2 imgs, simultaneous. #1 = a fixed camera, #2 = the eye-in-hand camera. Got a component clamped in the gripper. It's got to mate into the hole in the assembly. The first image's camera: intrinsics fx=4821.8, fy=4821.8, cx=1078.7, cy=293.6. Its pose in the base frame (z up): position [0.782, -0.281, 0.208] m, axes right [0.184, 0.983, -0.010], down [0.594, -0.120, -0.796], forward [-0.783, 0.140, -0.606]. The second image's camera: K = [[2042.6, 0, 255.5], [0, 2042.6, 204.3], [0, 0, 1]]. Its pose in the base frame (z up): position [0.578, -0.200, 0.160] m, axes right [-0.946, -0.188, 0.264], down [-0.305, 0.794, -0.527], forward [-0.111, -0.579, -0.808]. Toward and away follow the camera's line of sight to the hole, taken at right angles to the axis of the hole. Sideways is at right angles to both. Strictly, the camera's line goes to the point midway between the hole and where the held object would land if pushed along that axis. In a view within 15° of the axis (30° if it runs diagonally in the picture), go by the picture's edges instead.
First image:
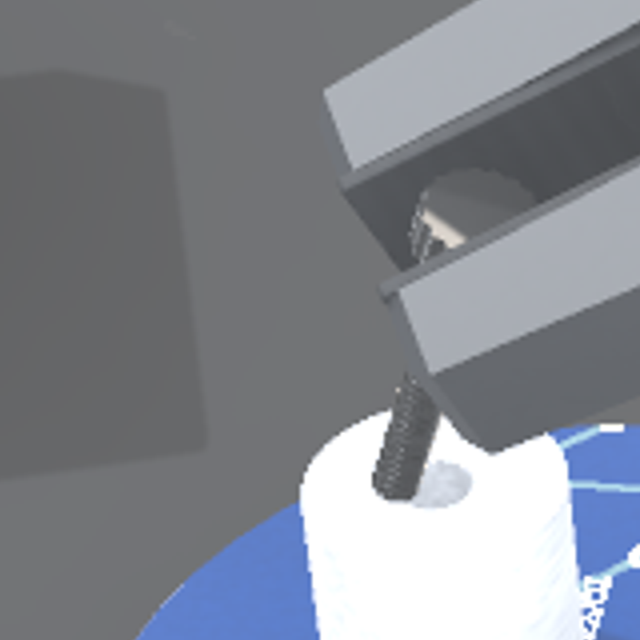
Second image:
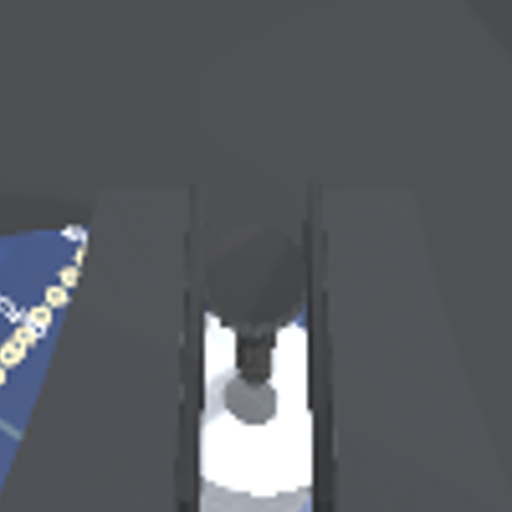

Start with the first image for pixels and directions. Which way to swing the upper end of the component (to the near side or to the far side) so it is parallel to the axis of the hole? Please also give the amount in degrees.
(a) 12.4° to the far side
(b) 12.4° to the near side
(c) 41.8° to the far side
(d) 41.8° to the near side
a

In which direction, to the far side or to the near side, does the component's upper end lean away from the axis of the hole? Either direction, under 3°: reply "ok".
Near side

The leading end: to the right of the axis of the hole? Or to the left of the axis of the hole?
Left

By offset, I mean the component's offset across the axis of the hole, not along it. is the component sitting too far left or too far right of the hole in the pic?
too far left

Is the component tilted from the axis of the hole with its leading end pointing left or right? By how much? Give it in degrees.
Left, 16.3°

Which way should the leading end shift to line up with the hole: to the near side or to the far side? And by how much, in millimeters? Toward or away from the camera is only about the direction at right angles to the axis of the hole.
Far side, 0.3 mm

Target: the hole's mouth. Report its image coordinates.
(434, 485)

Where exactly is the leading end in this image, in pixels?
(394, 485)

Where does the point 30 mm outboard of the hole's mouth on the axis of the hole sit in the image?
(385, 72)

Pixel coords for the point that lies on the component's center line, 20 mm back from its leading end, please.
(467, 263)

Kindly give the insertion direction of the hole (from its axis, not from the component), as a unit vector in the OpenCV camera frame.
[0.01, 0.80, 0.61]

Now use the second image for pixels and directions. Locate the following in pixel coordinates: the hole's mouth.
(251, 399)

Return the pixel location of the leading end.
(255, 368)

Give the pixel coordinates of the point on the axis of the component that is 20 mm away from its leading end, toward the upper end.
(255, 293)

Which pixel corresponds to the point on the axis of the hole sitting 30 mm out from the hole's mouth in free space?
(371, 193)

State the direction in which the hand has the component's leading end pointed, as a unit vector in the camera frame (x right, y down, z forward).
[0.00, 0.33, 0.94]

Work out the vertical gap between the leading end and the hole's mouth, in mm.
0.6 mm

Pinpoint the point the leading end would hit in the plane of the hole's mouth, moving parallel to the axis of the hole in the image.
(253, 372)

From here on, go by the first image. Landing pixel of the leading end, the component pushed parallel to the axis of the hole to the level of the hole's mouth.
(395, 493)

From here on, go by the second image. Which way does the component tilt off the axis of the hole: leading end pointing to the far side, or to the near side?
Far side
